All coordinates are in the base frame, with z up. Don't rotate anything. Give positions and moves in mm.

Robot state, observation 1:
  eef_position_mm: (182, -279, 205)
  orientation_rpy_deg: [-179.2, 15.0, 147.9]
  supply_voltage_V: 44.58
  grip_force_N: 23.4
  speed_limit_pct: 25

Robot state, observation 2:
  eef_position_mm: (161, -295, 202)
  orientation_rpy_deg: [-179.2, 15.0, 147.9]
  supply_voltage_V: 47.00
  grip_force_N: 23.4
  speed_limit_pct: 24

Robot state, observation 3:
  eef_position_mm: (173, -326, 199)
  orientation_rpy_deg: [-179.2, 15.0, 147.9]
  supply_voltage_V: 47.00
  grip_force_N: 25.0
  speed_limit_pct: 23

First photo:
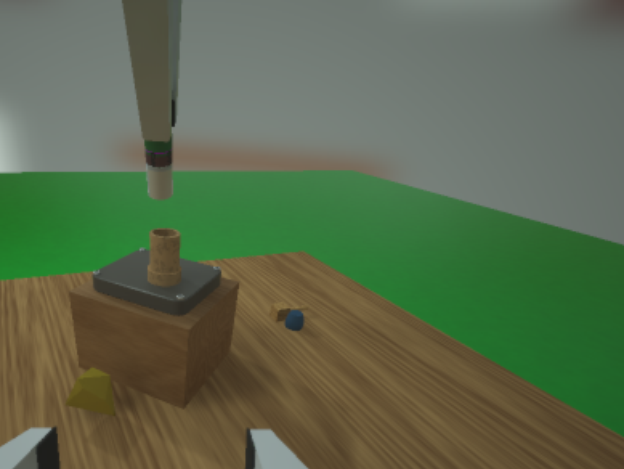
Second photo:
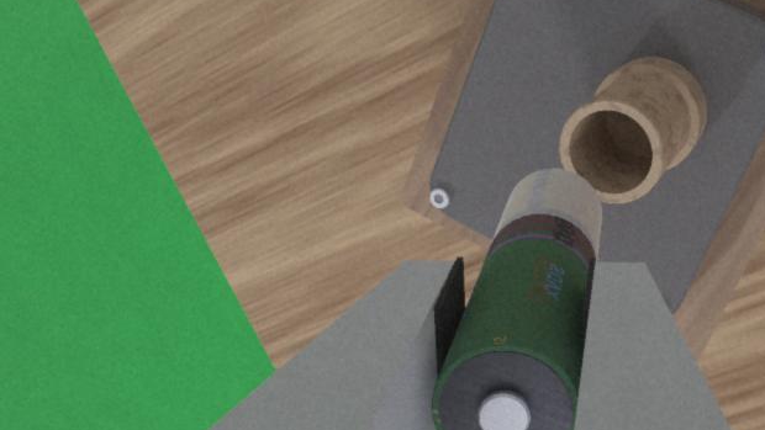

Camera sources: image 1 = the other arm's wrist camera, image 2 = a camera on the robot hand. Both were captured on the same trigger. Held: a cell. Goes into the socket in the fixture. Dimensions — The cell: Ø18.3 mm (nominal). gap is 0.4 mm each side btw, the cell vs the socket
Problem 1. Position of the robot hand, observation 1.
(182, -279, 205)
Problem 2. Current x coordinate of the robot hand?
173 mm
